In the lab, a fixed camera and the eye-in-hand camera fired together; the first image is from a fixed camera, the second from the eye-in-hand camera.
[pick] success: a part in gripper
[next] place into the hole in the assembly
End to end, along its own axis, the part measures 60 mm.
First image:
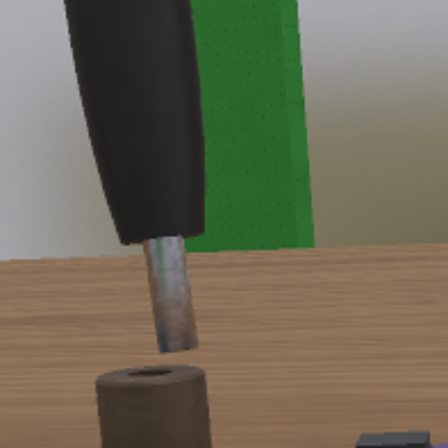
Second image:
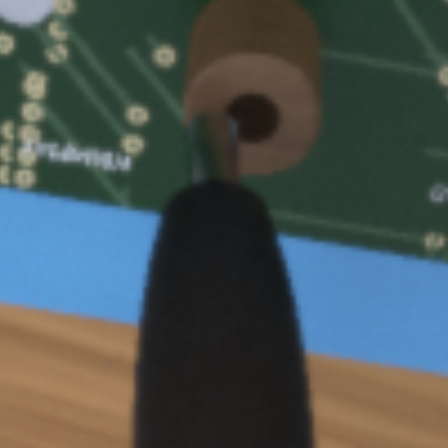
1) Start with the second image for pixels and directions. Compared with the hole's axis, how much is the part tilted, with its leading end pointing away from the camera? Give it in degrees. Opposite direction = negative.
-8

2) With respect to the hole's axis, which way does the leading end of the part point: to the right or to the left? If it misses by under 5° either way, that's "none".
none
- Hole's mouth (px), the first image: (149,373)
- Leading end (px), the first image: (179,351)
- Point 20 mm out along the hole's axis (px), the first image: (131,183)
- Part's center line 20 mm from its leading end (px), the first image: (151,162)
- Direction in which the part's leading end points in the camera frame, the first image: [0.13, 0.98, 0.14]
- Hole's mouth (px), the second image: (251,118)
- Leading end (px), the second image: (212,129)
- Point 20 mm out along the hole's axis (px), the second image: (246,247)
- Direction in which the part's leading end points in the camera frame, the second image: [-0.05, -0.75, 0.66]
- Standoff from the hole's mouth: 2.1 mm
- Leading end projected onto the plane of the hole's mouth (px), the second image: (213,117)
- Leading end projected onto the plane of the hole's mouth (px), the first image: (181,370)
